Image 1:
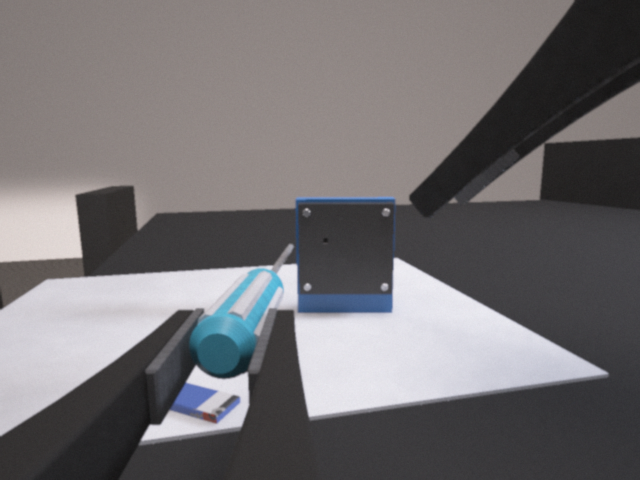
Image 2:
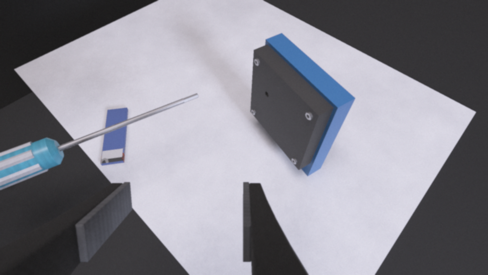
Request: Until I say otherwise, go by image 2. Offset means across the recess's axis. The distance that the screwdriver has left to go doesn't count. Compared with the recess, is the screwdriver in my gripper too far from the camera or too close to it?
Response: It's too far from the camera.

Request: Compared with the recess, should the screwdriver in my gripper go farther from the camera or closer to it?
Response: It should go closer to the camera.

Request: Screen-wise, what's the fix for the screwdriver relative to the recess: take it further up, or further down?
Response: Take it further down on the screen.

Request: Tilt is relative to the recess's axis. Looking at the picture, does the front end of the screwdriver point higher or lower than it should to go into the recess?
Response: lower

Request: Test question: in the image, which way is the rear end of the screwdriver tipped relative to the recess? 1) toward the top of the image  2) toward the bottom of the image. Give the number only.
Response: 1

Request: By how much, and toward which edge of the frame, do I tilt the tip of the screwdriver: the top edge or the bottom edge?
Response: 2° toward the top edge
